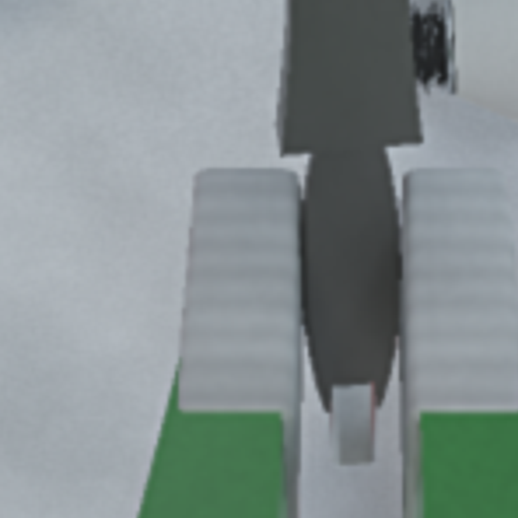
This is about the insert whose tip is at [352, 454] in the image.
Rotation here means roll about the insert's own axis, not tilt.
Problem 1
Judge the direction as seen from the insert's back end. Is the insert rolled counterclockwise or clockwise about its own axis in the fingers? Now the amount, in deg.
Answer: Counterclockwise, 8°
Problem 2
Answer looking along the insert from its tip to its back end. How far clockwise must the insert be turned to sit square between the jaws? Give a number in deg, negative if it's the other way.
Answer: -8
